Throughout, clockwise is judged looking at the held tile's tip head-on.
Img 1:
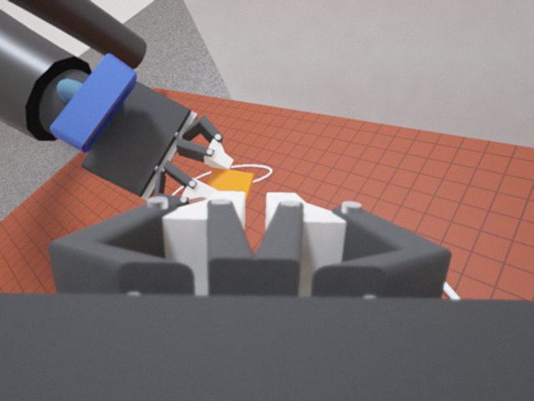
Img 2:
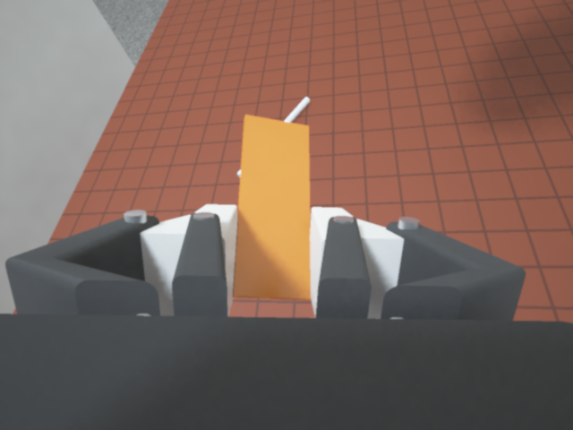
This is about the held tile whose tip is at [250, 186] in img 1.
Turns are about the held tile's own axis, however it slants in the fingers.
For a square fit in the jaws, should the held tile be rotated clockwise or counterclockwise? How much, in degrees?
13 degrees clockwise
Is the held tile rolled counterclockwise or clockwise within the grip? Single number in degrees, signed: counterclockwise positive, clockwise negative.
13
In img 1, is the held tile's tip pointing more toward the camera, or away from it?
toward
